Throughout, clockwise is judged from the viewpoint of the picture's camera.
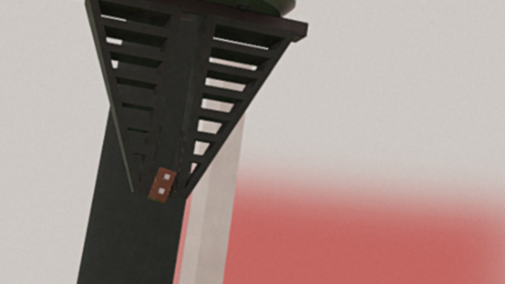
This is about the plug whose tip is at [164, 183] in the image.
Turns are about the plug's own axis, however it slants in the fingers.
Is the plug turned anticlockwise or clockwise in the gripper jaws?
clockwise
